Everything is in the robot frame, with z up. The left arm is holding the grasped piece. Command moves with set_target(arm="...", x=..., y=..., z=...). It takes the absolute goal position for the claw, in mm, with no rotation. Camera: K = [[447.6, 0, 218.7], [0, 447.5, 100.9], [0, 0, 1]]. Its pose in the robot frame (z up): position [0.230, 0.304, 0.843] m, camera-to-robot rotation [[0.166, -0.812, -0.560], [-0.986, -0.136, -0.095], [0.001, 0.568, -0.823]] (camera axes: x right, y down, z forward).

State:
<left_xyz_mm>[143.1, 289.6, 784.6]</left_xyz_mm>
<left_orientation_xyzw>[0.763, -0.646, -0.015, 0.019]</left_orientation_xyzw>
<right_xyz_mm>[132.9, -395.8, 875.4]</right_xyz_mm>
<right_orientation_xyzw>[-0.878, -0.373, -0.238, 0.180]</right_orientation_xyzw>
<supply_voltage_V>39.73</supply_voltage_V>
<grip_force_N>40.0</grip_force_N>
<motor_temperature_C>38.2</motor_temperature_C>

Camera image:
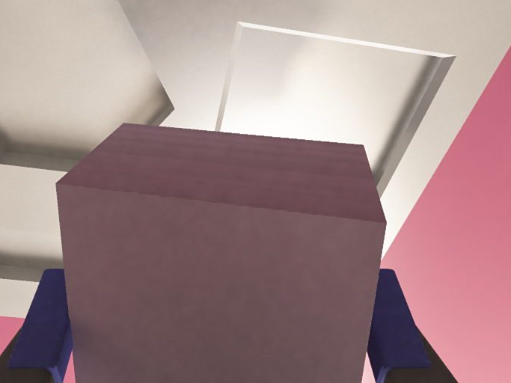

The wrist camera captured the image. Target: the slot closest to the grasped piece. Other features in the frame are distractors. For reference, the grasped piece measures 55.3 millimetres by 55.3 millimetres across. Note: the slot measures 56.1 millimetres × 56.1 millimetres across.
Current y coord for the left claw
289.6 mm
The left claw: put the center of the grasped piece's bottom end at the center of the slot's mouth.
set_target(arm="left", x=155.0, y=265.7, z=750.8)
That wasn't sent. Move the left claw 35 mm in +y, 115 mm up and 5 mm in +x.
set_target(arm="left", x=148.1, y=324.6, z=899.6)
